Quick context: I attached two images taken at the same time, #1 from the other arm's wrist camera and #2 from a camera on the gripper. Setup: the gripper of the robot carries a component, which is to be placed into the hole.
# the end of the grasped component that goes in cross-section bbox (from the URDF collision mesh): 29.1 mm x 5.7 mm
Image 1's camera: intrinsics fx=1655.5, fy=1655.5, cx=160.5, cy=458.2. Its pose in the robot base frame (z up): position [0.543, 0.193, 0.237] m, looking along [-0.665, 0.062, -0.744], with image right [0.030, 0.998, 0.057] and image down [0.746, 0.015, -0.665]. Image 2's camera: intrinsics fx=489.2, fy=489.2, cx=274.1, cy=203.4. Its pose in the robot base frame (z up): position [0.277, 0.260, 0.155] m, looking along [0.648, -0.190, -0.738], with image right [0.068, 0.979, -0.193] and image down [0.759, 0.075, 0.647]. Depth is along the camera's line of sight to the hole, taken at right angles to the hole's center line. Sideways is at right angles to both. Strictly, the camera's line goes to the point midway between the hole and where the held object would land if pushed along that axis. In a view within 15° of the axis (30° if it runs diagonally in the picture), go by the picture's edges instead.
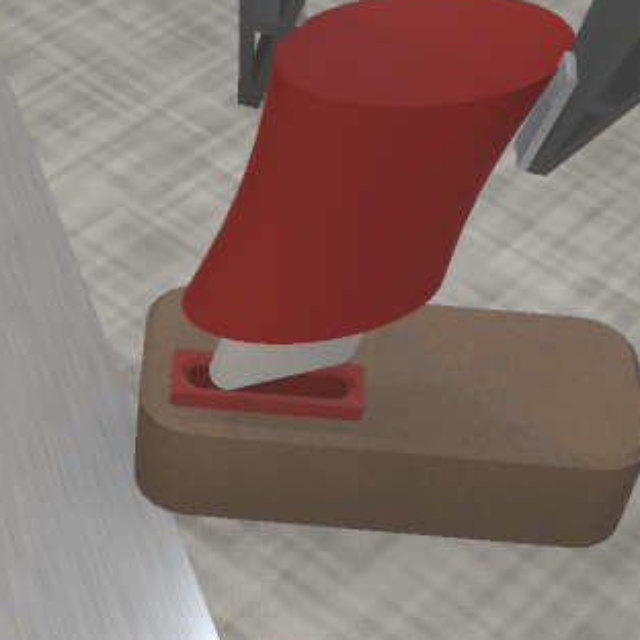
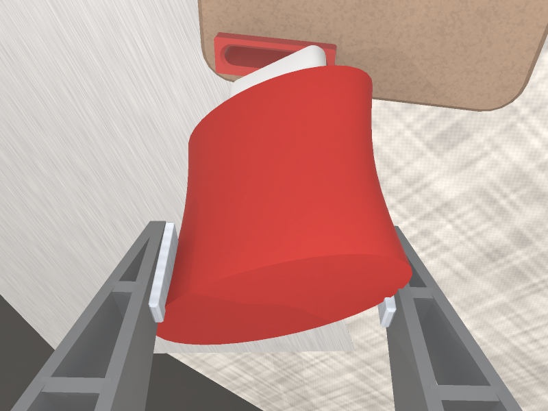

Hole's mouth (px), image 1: [268, 378]
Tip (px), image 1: [280, 364]
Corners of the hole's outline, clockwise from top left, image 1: [189, 359], [348, 373], [348, 396], [187, 382]
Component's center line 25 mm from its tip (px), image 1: [323, 272]
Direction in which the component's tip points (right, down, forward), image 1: [-0.23, 0.56, 0.80]
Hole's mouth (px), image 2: [273, 61]
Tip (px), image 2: [276, 71]
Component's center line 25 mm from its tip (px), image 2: [274, 128]
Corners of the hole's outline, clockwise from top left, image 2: [223, 46], [324, 57], [322, 77], [224, 65]
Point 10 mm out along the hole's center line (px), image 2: [266, 77]
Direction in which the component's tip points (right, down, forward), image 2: [0.01, -0.74, 0.68]
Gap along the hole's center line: 4.2 mm
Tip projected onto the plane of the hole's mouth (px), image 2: [279, 64]
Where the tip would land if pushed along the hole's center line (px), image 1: [277, 381]
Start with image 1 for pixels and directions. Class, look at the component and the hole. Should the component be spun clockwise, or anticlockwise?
clockwise
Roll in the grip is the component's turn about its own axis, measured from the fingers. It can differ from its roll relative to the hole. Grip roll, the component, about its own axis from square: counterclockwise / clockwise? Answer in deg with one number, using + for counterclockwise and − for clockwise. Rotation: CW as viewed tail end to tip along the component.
29
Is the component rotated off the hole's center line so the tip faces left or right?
Left
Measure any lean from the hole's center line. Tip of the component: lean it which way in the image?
Right
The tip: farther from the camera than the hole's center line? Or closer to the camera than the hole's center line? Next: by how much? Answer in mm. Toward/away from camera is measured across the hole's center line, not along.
0.5 mm closer
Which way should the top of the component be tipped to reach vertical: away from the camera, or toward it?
away
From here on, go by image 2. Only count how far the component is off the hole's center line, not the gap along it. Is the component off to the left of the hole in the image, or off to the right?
It's off to the right.
